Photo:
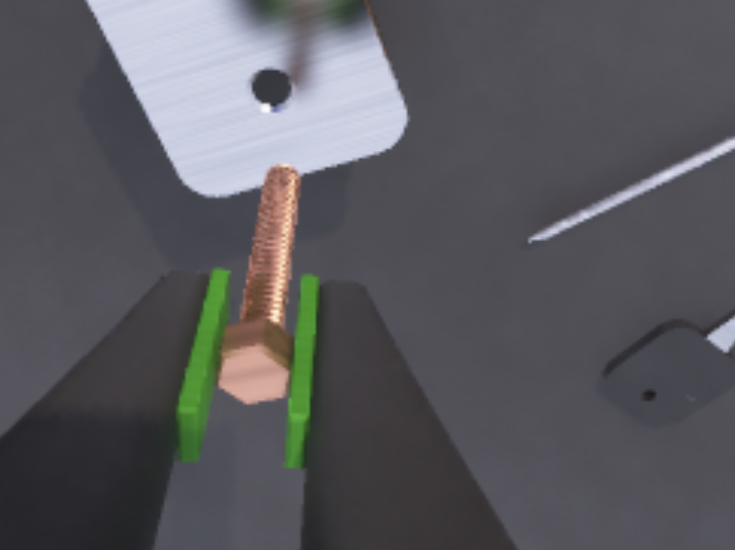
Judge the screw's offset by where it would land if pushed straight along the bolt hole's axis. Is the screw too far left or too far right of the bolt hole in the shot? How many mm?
Right, 4 mm

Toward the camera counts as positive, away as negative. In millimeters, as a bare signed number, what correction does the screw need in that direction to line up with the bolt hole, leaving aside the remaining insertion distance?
7

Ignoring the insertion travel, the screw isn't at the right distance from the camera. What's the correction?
Bring it closer to the camera.
